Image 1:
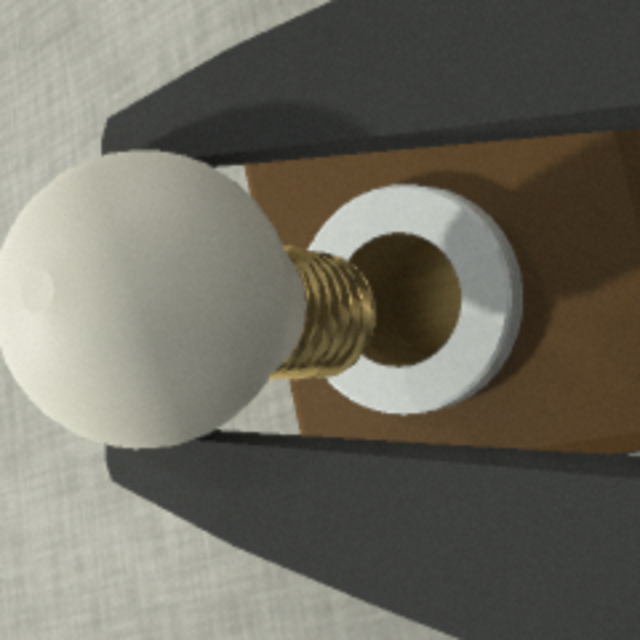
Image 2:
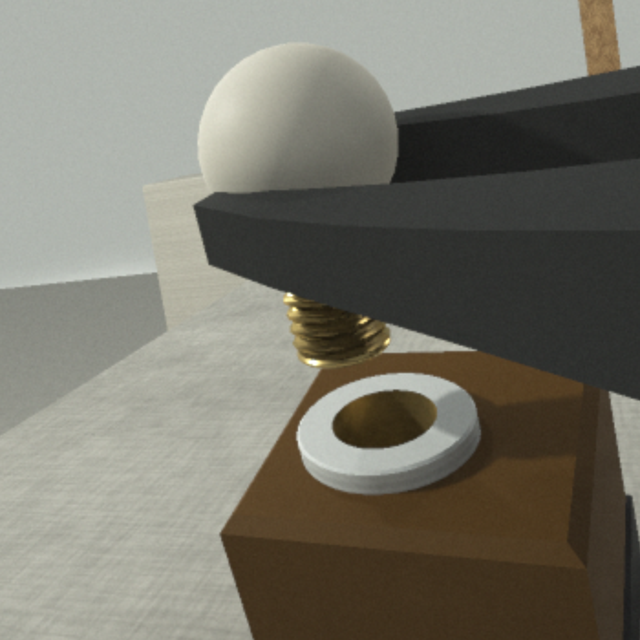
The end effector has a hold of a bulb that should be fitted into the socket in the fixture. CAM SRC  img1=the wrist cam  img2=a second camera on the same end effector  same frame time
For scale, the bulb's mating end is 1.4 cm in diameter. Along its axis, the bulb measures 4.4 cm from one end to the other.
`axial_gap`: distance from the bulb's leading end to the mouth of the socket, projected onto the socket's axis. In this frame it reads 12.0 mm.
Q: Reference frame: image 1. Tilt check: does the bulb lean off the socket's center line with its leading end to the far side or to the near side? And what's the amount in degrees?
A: near side, 1.4 deg

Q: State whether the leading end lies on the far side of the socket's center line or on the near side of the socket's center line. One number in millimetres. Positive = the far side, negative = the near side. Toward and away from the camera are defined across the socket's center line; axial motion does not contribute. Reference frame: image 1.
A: 2.7

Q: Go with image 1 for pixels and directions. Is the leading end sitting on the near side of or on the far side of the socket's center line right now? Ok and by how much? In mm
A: far side, 2.7 mm

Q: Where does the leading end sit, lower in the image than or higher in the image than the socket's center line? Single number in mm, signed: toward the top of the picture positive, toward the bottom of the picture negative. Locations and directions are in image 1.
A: -1.6

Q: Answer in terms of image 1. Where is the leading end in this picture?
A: x=320, y=316

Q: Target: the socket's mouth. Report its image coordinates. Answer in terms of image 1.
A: x=396, y=300

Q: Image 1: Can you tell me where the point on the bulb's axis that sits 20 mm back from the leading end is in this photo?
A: x=209, y=306

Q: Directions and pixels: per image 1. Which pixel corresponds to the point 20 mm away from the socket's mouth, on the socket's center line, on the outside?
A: x=303, y=301

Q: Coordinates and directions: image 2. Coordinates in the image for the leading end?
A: x=344, y=348

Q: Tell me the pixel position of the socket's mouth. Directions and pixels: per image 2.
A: x=383, y=417

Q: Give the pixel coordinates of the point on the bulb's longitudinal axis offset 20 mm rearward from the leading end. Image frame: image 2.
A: x=313, y=216

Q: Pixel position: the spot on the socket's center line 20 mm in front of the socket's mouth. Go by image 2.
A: x=353, y=294

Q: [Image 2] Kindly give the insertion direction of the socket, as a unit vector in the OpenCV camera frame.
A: [0.27, 0.92, 0.27]

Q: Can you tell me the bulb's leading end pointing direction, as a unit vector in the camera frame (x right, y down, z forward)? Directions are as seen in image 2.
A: [0.25, 0.95, 0.21]

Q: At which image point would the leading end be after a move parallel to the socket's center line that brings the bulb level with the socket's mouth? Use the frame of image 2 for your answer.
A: x=362, y=421

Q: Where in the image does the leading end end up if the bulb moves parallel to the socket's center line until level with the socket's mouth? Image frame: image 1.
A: x=374, y=314

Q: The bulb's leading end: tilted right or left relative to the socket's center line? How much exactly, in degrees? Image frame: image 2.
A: left, 1.0 deg
